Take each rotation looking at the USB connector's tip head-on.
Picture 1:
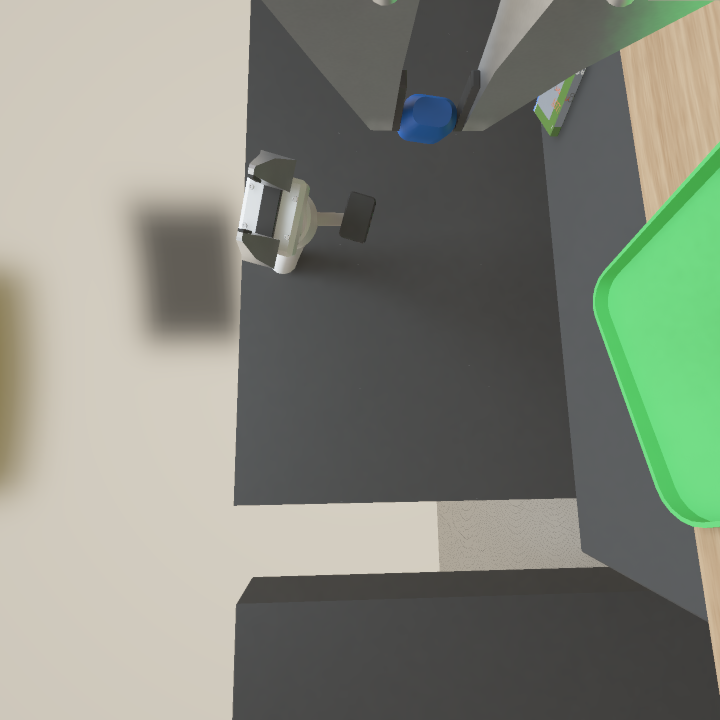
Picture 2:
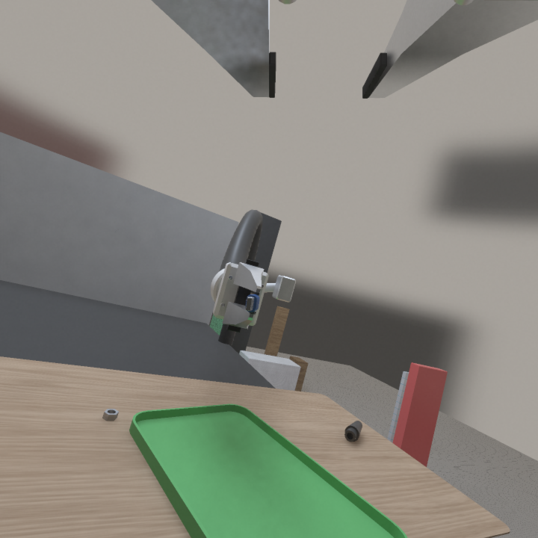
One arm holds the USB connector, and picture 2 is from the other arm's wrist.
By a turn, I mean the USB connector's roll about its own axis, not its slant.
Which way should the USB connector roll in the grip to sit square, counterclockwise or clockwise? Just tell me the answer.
Clockwise
